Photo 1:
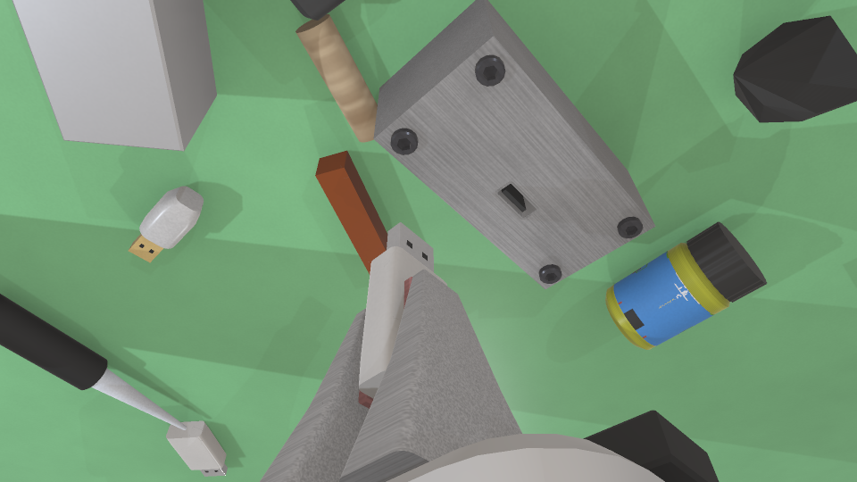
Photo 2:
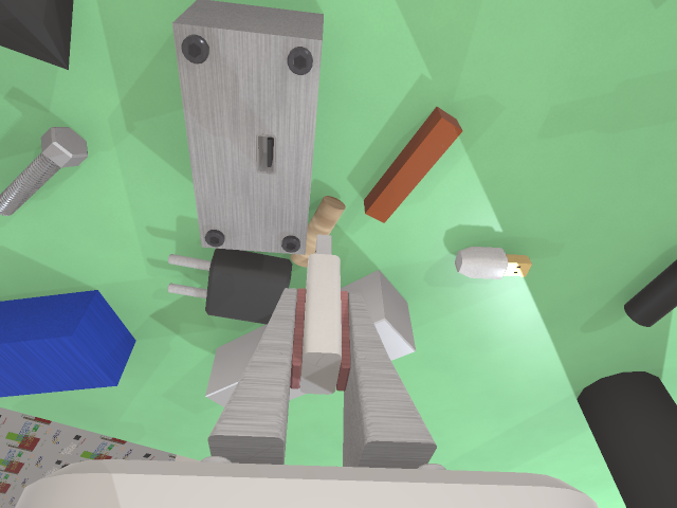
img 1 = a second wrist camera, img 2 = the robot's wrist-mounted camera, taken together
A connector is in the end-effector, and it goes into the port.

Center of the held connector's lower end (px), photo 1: [411, 239]
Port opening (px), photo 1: [517, 201]
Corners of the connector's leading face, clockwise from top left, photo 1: [387, 230], [400, 221], [434, 248], [421, 257]
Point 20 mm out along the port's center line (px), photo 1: [527, 249]
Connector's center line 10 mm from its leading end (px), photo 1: [410, 267]
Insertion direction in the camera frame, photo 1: [-0.01, -0.66, 0.75]
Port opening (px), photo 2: [266, 154]
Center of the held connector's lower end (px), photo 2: [322, 248]
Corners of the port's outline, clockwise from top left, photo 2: [258, 135], [273, 137], [273, 172], [258, 170]
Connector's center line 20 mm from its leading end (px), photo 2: [321, 295]
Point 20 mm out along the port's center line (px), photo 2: [257, 189]
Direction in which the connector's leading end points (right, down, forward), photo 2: [-0.01, -0.67, 0.74]
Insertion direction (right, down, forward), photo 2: [-0.01, -0.66, 0.75]
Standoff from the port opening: 18 mm
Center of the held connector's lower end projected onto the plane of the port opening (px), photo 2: [323, 214]
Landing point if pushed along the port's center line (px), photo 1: [411, 195]
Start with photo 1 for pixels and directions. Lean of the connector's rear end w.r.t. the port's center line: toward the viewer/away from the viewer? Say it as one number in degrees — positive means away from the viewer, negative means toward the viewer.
-1
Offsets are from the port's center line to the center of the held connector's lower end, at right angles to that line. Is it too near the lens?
Yes
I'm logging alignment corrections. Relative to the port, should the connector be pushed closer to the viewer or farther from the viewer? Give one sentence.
It should be pushed farther from the viewer.
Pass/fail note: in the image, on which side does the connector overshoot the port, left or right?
Left
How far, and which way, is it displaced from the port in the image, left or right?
29 mm left
